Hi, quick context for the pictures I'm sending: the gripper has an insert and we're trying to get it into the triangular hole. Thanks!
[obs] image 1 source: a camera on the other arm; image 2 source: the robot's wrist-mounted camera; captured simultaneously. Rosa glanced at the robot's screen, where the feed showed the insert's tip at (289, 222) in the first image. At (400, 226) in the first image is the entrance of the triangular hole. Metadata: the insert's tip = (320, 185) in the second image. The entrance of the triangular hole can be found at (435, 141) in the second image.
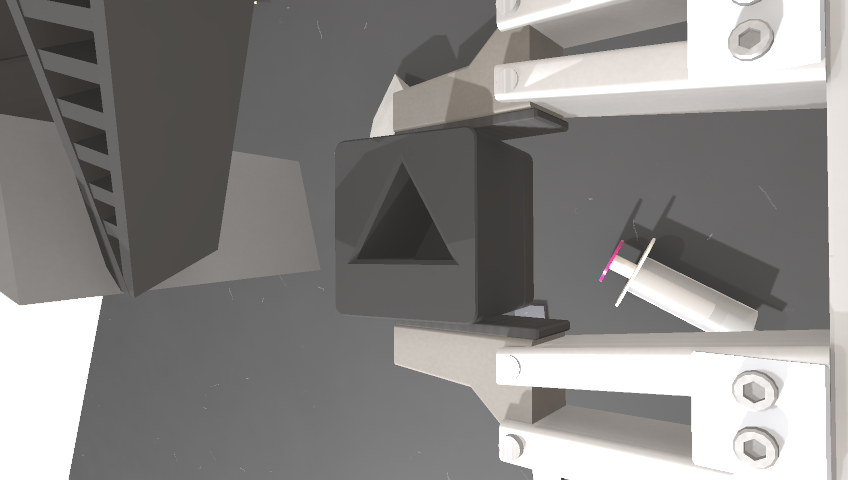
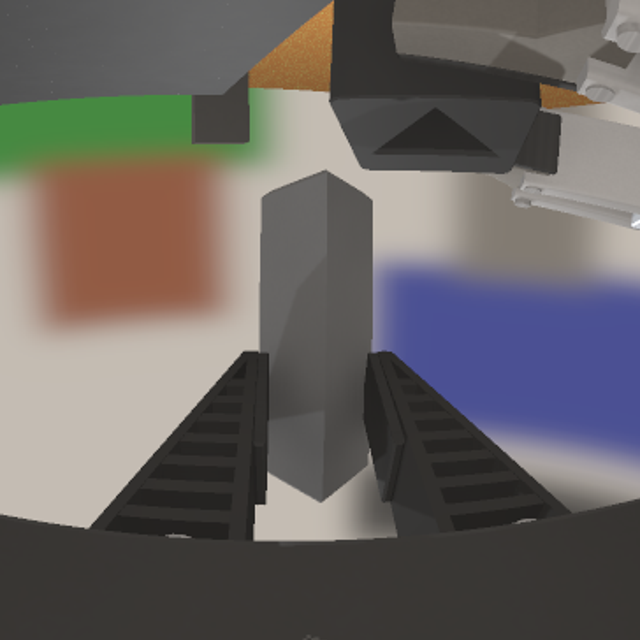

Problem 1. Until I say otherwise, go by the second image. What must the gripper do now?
Tilt the insert's tail end 3° left, pivoting on its tip. Turn it 18° counterclockwise, as seen from its tail end. Move the insert 22 mm right and 2 mm to the near side. Then slide it straight in.
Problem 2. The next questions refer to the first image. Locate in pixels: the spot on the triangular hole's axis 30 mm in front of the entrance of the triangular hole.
(303, 221)
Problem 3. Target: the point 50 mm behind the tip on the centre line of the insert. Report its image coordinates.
(41, 221)
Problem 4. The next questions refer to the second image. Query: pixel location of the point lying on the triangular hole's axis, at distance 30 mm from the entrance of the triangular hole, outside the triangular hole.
(432, 295)
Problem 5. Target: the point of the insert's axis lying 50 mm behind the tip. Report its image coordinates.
(317, 440)
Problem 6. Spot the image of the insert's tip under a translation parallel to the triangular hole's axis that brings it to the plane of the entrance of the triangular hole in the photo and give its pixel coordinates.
(322, 139)
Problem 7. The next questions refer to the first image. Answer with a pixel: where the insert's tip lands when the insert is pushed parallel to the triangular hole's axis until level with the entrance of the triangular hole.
(318, 224)
